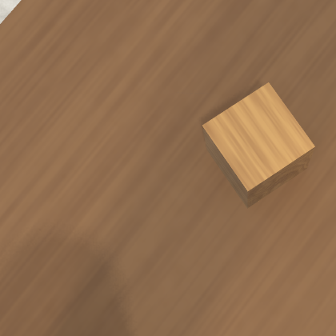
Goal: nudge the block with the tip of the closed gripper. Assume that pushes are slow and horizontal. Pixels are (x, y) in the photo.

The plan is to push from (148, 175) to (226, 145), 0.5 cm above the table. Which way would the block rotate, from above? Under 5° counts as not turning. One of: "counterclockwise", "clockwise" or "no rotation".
clockwise

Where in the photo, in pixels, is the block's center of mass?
(257, 148)

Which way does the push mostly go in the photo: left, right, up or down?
right
